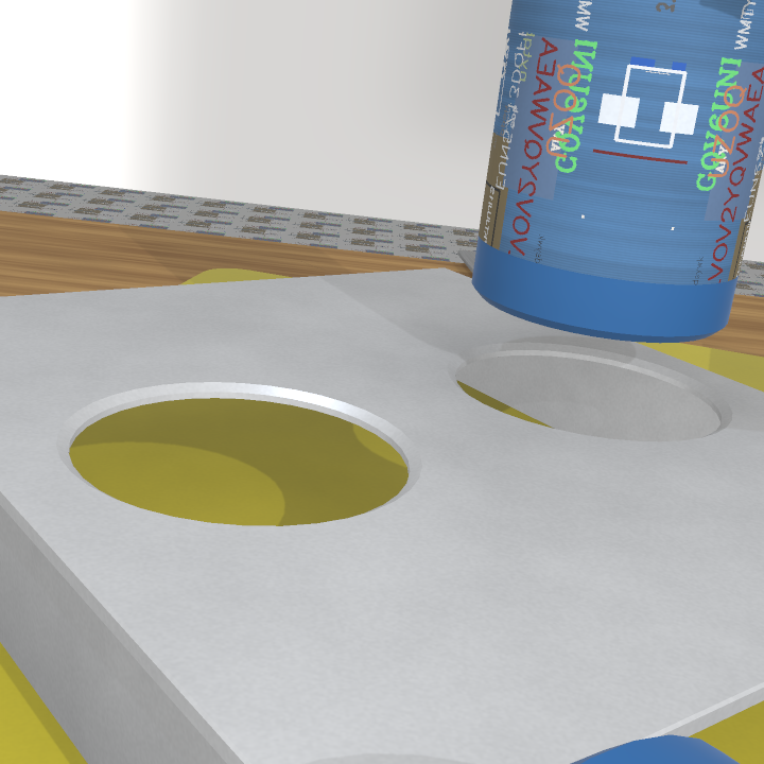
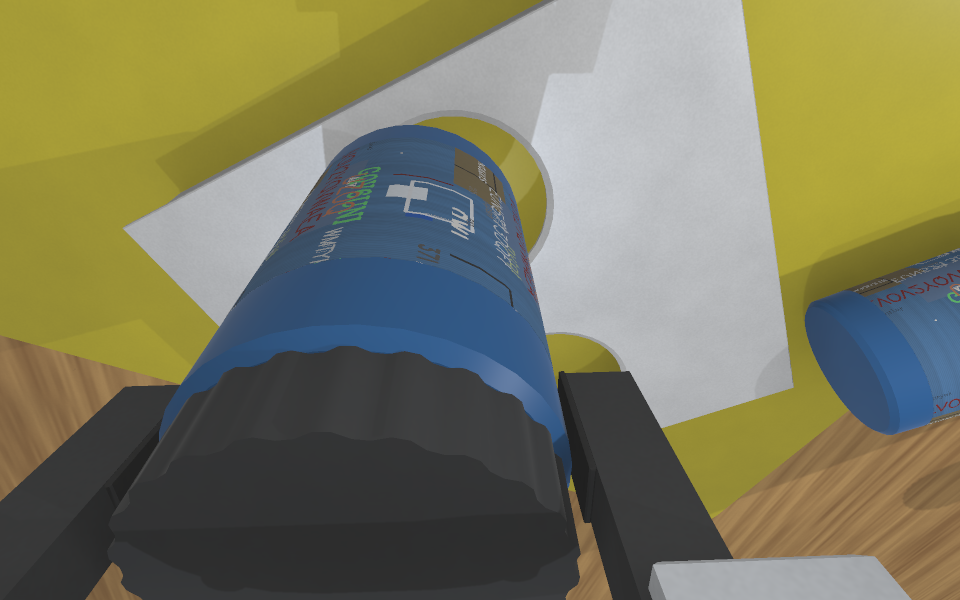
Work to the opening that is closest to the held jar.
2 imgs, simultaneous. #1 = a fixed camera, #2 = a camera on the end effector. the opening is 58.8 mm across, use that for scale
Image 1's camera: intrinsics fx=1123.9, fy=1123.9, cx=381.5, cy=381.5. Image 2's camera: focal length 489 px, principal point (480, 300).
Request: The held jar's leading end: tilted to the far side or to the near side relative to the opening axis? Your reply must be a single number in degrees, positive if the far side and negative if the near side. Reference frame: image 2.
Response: 0.0
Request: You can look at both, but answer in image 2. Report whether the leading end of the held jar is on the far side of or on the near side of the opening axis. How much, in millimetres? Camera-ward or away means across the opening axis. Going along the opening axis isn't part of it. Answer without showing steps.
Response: 1.9 mm to the near side
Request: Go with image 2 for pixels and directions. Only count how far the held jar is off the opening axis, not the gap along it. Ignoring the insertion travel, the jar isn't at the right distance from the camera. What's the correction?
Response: Move it farther from the camera.
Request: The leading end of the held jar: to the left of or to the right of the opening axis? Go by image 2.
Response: Left
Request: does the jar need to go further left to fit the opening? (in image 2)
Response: no
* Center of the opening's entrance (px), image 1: (587, 386)
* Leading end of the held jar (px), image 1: (596, 306)
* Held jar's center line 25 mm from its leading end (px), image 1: (616, 196)
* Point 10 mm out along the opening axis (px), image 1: (595, 343)
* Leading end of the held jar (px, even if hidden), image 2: (418, 225)
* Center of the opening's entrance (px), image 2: (455, 213)
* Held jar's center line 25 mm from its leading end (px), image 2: (410, 271)
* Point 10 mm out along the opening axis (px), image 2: (454, 227)
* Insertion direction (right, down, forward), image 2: [-0.03, -0.57, 0.82]
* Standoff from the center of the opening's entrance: 15.7 mm
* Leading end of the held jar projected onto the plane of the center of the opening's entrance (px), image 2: (422, 203)
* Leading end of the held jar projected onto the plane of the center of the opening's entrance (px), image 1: (584, 371)
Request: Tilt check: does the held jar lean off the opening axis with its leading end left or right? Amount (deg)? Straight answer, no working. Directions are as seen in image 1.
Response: 0.0°
